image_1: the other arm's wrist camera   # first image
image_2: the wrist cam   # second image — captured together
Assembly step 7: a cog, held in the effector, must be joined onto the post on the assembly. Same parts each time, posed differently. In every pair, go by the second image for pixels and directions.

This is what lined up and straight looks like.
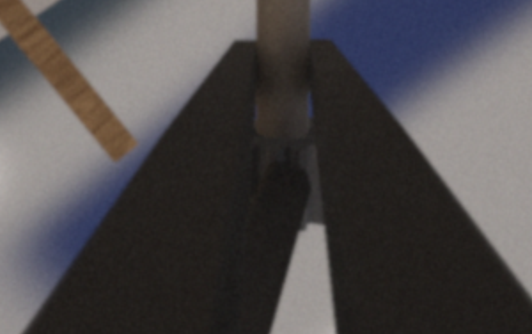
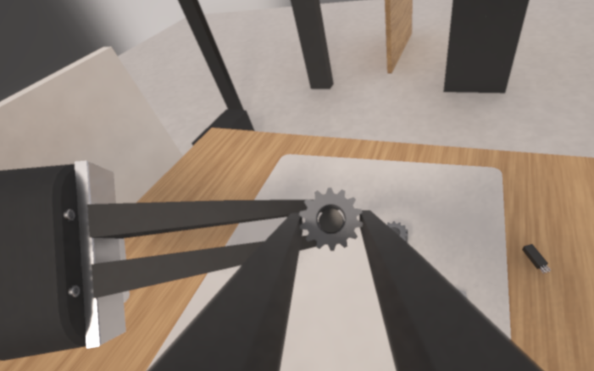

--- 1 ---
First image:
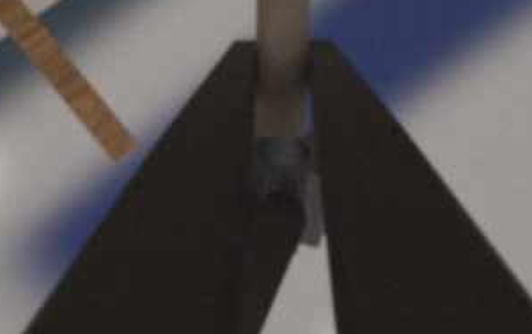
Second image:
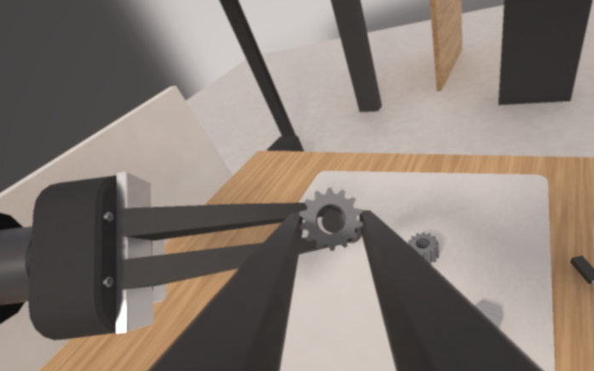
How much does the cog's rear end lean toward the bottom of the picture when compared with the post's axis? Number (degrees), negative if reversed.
+4
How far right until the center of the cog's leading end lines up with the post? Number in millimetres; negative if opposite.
0
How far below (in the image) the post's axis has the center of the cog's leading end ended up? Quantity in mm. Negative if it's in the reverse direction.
0

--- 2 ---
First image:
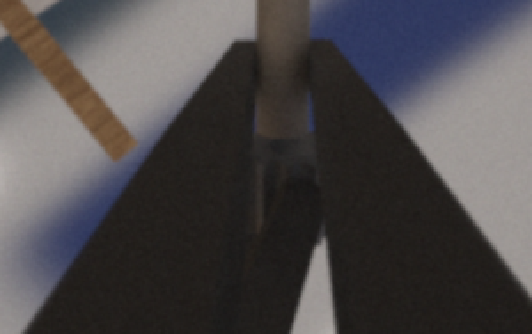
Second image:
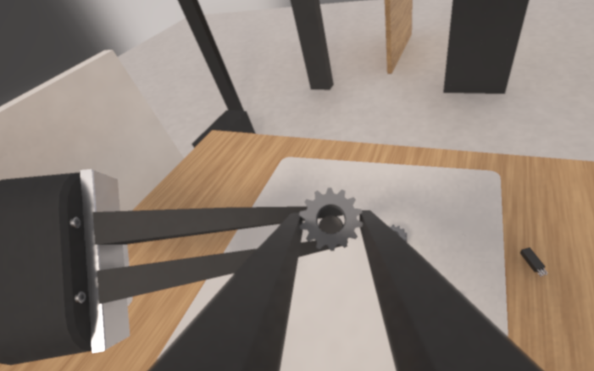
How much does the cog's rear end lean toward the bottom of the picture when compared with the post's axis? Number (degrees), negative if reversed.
0
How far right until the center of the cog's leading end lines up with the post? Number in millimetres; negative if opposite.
0
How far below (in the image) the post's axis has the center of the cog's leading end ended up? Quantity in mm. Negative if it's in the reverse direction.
-3
